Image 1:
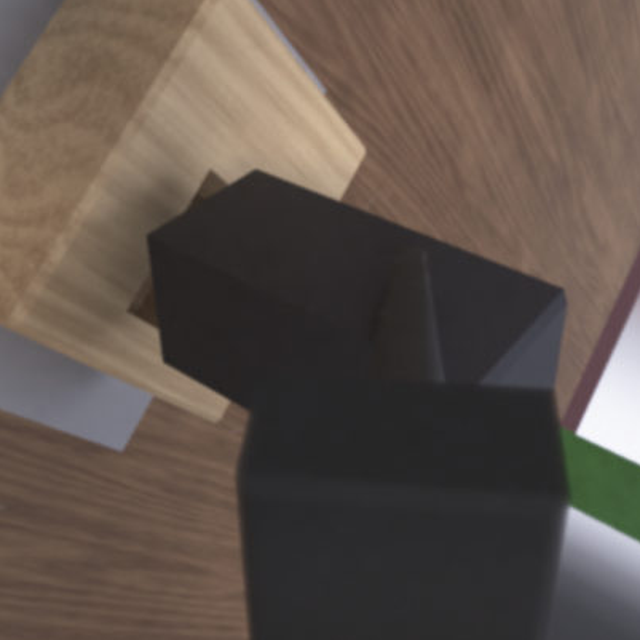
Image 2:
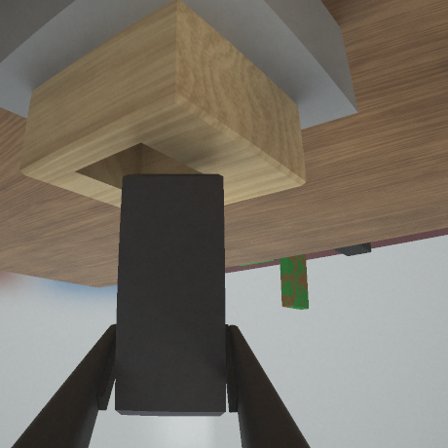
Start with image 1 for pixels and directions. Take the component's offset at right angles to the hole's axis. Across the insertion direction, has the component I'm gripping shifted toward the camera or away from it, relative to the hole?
It has shifted toward the camera.
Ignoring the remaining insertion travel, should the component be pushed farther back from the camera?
Yes.
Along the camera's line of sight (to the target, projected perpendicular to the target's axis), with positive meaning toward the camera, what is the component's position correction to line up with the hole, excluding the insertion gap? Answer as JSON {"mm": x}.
{"mm": -14.4}
